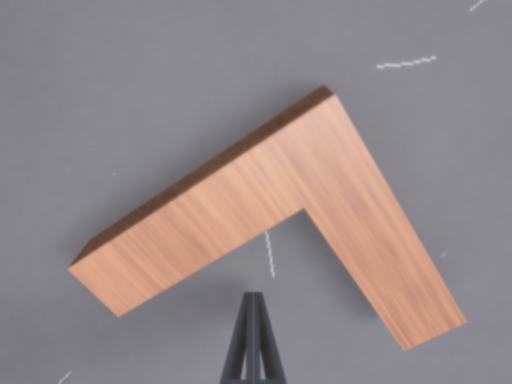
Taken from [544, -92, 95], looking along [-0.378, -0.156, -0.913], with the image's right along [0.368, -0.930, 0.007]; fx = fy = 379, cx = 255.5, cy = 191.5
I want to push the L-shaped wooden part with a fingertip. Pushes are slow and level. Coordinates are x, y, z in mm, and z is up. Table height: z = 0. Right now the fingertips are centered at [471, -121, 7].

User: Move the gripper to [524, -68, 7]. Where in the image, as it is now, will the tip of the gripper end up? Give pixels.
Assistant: [118, 68]

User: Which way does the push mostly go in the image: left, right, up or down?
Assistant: up

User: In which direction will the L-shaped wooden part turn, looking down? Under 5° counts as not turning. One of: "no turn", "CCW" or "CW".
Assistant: CW

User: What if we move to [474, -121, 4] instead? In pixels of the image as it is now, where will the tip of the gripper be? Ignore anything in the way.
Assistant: [256, 298]

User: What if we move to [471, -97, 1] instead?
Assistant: [179, 276]

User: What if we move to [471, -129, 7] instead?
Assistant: [279, 320]
